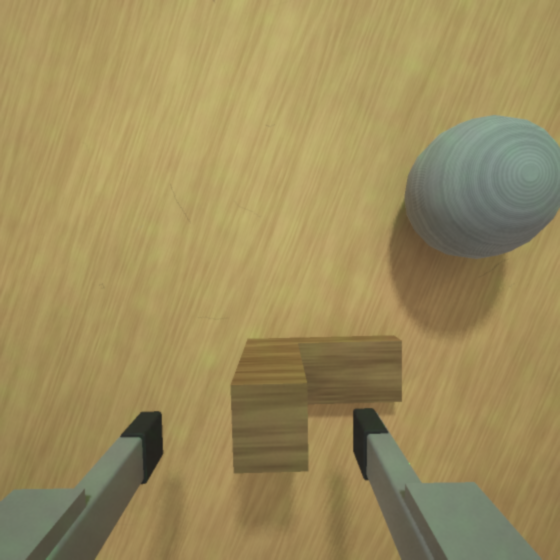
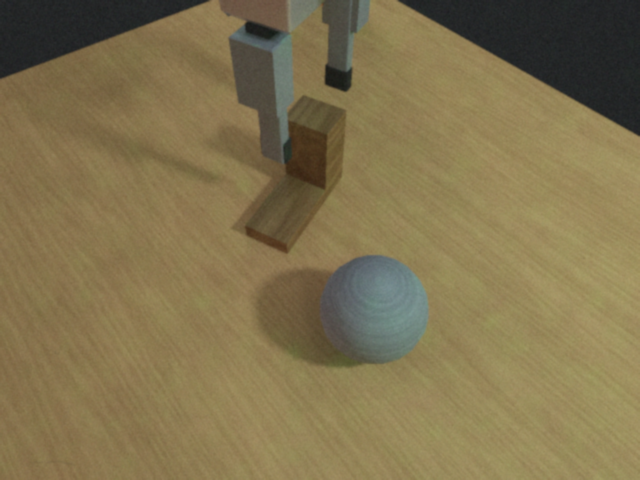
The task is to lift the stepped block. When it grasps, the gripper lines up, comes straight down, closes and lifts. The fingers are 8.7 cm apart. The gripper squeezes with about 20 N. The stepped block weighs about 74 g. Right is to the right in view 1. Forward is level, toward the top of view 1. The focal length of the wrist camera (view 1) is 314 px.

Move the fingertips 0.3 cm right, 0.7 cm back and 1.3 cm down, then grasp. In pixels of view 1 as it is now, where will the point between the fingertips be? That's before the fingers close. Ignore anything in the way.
(265, 430)

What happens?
It's held firmly, and lifts cleanly.

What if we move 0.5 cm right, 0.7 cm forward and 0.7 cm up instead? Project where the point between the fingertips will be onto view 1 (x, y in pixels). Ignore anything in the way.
(268, 424)

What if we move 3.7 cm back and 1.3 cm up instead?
(256, 531)
